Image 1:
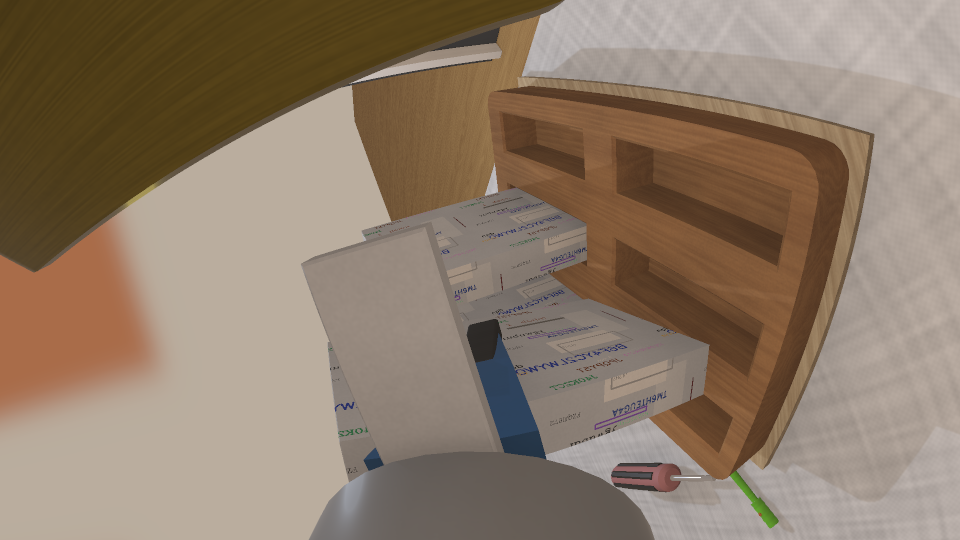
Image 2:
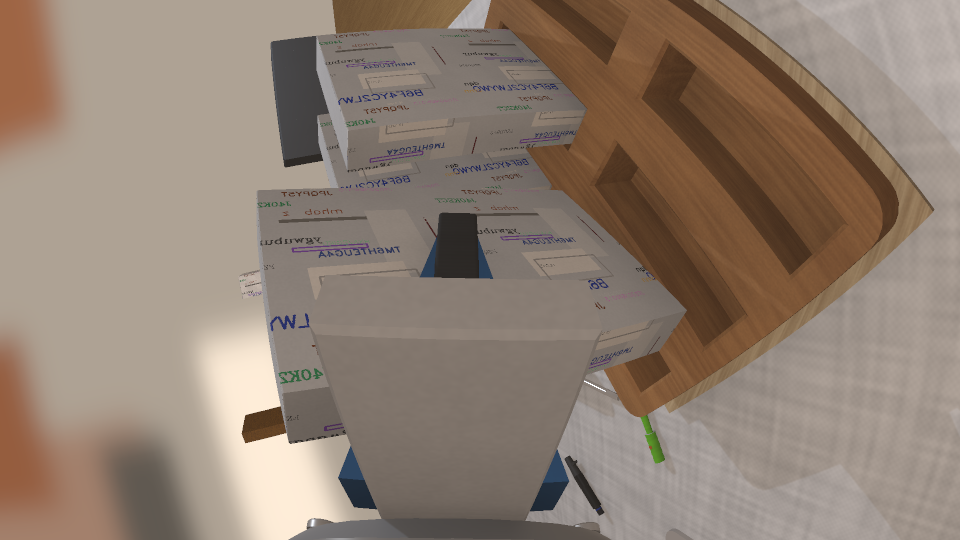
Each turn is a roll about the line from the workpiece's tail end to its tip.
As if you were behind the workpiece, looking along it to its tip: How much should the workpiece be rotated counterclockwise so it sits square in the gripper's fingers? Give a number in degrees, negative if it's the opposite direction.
2.6
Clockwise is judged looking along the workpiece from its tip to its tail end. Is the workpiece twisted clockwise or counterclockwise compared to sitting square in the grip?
counterclockwise
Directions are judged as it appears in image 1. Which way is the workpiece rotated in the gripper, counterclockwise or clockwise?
clockwise
